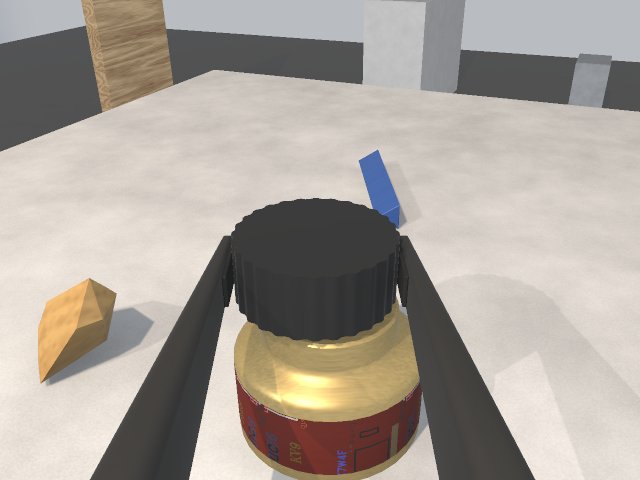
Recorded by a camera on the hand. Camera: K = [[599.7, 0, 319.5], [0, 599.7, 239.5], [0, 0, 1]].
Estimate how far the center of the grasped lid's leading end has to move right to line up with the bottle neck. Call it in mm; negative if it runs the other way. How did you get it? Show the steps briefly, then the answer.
Lower end at (315, 291), bottle neck at (328, 301)
Gap along the axis ≈ 3.2 mm
Pushed straight on, it lands at (315, 300)
Its miss has a component of 12.8 px left
Scale that way ≈ 3.18 px/mm
Offset = 12.8 / 3.18 = 4.0 mm
=> 4.0
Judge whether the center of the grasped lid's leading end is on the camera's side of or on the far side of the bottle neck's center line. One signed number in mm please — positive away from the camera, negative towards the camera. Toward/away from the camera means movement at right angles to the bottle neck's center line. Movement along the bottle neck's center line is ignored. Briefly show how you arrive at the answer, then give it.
Lower end at (315, 291), bottle neck at (328, 301)
Gap along the axis ≈ 3.2 mm
Pushed straight on, it lands at (315, 300)
Its miss has a component of 1.6 px away from the camera
Scale that way ≈ 1.81 px/mm
Offset = 1.6 / 1.81 = 0.9 mm
=> 0.9
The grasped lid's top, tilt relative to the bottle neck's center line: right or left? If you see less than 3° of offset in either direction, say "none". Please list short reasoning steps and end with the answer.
Lower end at (315, 291)
20 mm back along its center line: (315, 235)
If it were straight, that would be at (314, 235)
The difference has a component of 0.9 px right
At about 3.38 px/mm, that's 0.9 / 3.38 = 0.3 mm
Its top leans asin(0.3 / 20) = 1° that way, so its lower end points left
=> none
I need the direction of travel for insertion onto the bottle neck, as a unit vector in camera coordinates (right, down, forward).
[0.01, 0.88, 0.48]
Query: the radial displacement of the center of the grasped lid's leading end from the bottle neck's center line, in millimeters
4.1
